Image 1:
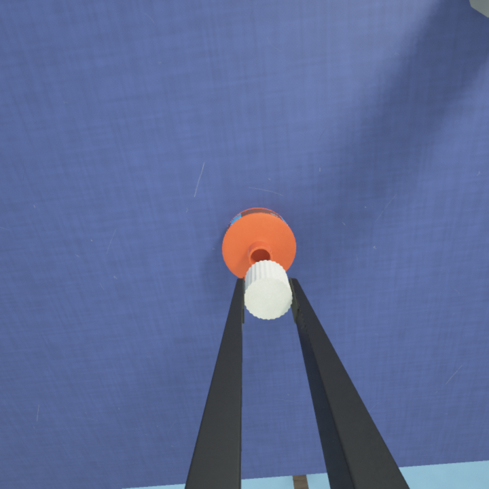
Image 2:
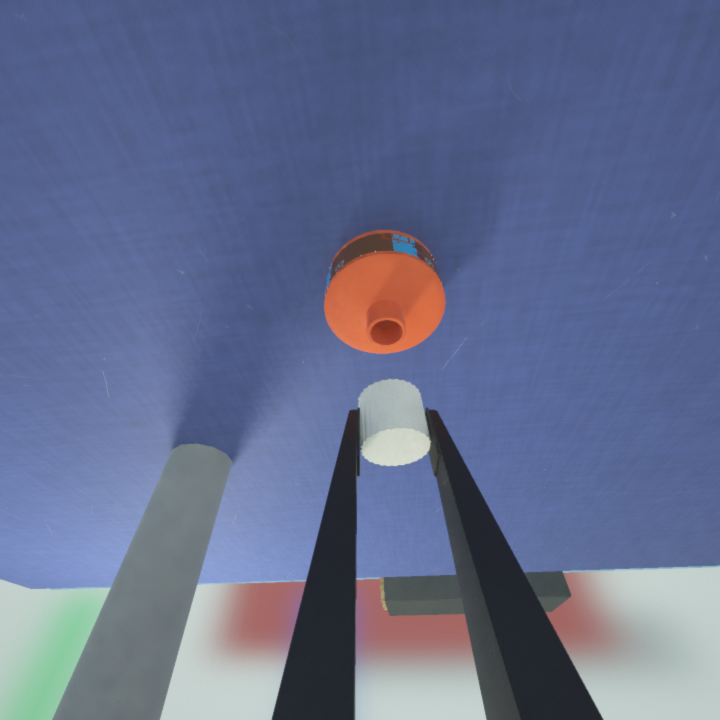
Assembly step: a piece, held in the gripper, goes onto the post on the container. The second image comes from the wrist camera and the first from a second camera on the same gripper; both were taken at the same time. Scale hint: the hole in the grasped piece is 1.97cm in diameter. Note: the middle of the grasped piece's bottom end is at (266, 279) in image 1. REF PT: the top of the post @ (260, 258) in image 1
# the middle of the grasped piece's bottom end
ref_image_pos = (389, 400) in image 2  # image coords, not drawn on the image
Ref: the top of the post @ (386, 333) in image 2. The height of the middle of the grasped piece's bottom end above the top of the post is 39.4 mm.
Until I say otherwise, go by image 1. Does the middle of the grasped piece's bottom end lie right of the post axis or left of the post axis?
Right
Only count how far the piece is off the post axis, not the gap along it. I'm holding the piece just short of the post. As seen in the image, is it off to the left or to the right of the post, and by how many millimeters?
To the right, 1 mm
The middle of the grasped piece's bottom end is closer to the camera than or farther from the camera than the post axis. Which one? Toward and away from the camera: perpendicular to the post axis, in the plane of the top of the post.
Closer
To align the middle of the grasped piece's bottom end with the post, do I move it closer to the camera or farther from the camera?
Farther
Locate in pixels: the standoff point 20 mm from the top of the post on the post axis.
(262, 269)
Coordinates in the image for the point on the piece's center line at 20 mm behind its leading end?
(267, 296)
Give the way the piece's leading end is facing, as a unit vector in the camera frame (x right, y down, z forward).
[0.04, -0.33, 0.94]
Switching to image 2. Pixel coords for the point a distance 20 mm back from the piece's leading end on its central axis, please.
(395, 442)
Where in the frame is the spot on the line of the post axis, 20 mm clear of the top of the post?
(388, 362)
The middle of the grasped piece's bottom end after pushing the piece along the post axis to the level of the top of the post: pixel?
(384, 336)
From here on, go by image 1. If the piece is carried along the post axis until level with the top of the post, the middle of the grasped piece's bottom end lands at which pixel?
(261, 255)
